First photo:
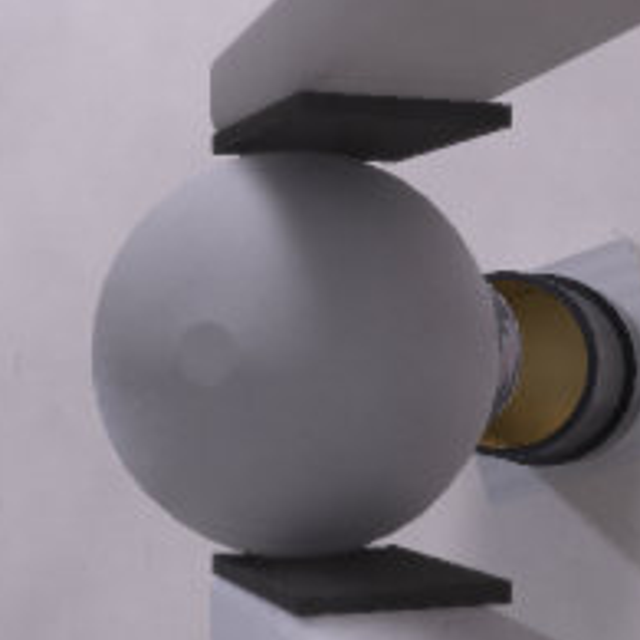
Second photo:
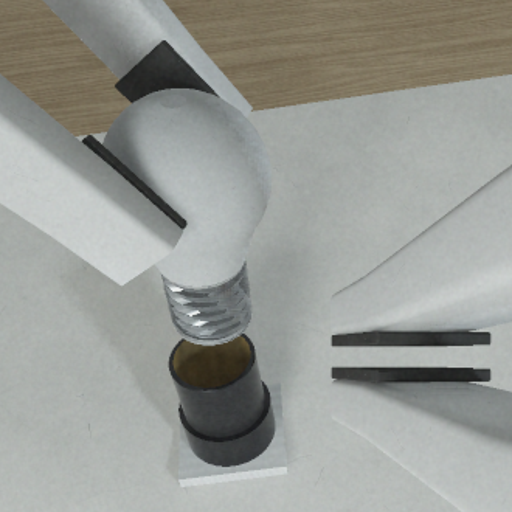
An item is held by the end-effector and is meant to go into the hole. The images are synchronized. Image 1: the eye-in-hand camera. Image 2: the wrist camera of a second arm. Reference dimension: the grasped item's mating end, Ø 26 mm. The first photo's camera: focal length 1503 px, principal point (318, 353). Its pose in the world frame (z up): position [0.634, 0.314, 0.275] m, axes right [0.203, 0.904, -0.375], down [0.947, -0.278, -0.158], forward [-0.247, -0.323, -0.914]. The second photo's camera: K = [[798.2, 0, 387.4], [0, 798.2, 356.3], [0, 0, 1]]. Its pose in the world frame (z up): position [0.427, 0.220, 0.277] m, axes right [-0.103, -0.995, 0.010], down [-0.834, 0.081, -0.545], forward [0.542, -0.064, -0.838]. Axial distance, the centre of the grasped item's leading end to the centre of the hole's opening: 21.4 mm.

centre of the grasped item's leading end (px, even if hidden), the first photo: (440, 353)
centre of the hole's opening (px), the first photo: (504, 364)
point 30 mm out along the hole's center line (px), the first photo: (455, 356)
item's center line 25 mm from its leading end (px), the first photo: (383, 353)
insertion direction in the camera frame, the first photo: [0.34, 0.04, 0.94]
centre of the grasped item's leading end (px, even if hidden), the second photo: (213, 318)
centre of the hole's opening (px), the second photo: (211, 357)
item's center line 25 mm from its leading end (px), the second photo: (202, 259)
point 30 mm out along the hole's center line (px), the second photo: (195, 296)
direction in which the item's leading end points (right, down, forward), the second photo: [-0.03, 0.67, 0.74]
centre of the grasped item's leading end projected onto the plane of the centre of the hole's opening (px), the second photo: (224, 360)
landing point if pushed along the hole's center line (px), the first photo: (476, 359)
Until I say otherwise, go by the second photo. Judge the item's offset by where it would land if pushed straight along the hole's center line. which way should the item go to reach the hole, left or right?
left
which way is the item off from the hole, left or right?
right
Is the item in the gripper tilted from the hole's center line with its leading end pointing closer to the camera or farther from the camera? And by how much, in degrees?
1.3 degrees closer
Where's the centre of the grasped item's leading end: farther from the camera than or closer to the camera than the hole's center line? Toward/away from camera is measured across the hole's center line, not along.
closer
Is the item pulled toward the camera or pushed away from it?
pulled
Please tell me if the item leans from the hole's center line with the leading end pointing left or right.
left
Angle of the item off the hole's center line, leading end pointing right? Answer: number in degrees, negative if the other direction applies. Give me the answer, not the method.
-2.8
